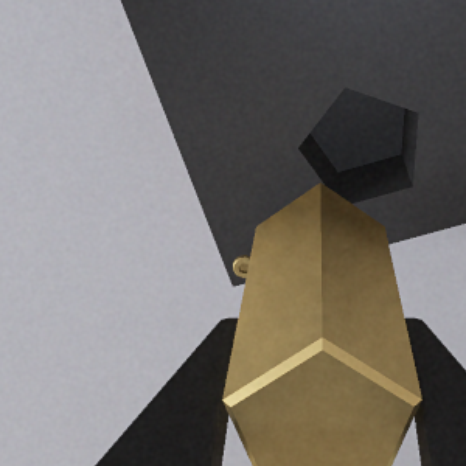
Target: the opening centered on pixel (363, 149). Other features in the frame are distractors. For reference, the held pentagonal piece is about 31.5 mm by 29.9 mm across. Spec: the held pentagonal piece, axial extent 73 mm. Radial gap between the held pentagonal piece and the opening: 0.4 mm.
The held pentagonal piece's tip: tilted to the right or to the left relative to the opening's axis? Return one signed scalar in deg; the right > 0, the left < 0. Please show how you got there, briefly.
Tip at (320, 243)
50 mm back along its center line: (321, 352)
If it were straight, that would be at (321, 352)
The difference has a component of 0.0 px to the left
At about 5.34 px/mm, that's 0.0 / 5.34 = 0.0 mm
Its back end leans asin(0.0 / 50) = 0° that way
Final answer: 0
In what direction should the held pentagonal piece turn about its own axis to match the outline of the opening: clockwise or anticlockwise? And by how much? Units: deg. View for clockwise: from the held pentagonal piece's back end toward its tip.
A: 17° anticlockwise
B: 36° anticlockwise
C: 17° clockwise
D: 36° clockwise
A
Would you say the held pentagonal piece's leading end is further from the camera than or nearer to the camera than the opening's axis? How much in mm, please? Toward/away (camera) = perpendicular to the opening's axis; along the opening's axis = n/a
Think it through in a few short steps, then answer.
Tip at (320, 243), opening at (363, 149)
Gap along the axis ≈ 17.9 mm
Pushed straight in, it lands at (320, 216)
Its miss has a component of 62.9 px further from the camera
Scale that way ≈ 3.55 px/mm
Offset = 62.9 / 3.55 = 17.7 mm
Final answer: further, 17.7 mm
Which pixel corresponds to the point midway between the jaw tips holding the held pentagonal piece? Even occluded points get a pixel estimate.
(321, 326)
